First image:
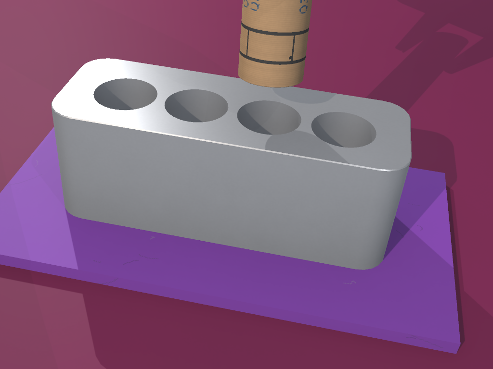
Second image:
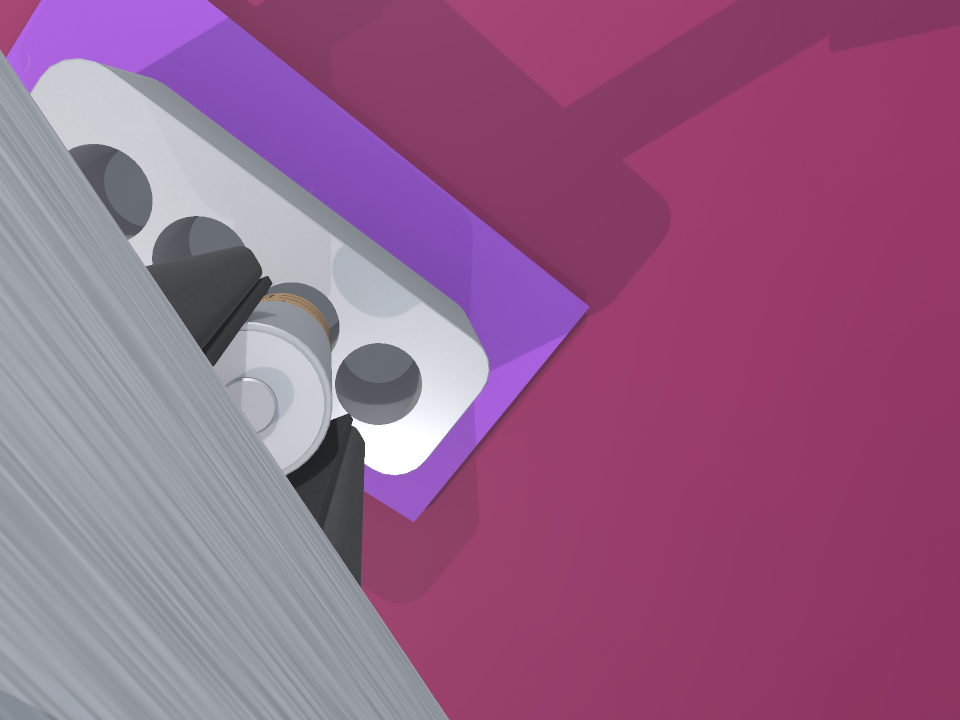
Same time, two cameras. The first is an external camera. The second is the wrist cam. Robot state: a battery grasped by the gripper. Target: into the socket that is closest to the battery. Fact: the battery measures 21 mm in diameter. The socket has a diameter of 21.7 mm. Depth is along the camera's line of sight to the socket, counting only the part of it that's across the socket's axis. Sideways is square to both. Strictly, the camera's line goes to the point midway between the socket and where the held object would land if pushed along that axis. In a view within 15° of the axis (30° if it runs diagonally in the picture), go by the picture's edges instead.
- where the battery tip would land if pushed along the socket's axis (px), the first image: (266, 116)
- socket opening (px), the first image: (269, 117)
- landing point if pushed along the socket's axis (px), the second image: (290, 324)
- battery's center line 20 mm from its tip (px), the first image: (276, 14)
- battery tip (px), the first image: (270, 76)
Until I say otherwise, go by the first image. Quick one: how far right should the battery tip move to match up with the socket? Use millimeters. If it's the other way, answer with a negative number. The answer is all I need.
+1.0
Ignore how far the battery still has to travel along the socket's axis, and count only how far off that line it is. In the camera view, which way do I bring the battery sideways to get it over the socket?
To the right
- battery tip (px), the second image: (282, 340)
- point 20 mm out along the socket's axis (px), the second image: (283, 349)
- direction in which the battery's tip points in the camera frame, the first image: [-0.07, 0.88, 0.48]
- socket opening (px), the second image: (293, 326)
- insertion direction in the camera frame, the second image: [-0.13, -0.29, 0.95]
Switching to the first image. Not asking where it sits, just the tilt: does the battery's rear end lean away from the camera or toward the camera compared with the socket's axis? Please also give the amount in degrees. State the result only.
away, 9°
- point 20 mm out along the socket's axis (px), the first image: (275, 63)
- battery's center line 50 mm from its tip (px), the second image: (262, 378)
